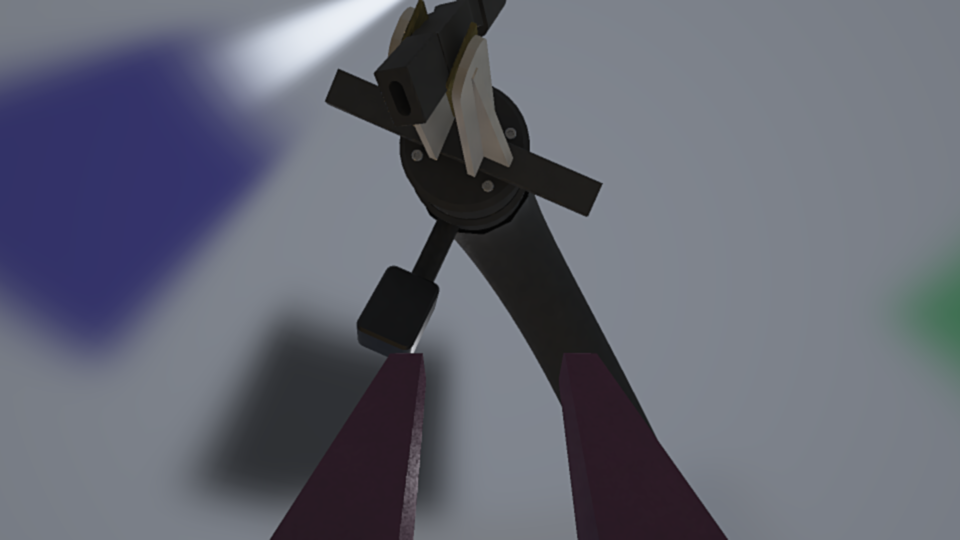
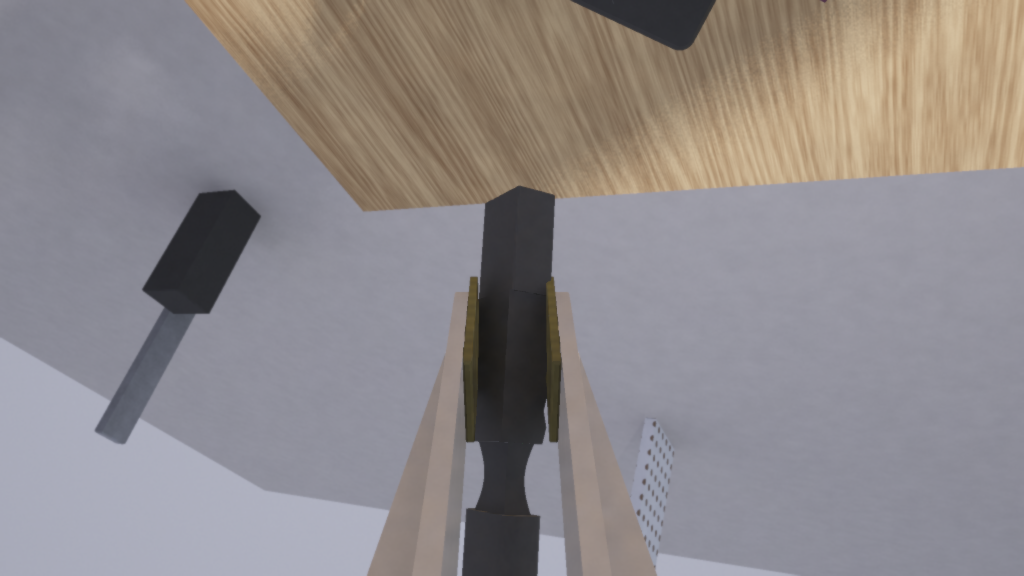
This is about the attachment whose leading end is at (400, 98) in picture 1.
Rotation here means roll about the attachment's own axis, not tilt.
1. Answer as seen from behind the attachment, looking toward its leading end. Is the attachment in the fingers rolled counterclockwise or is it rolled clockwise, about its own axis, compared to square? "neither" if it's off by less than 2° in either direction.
clockwise

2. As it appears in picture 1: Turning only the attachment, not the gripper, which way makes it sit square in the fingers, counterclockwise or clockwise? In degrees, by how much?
31° clockwise

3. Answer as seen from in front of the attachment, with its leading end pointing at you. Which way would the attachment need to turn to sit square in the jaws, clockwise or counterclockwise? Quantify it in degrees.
31° clockwise
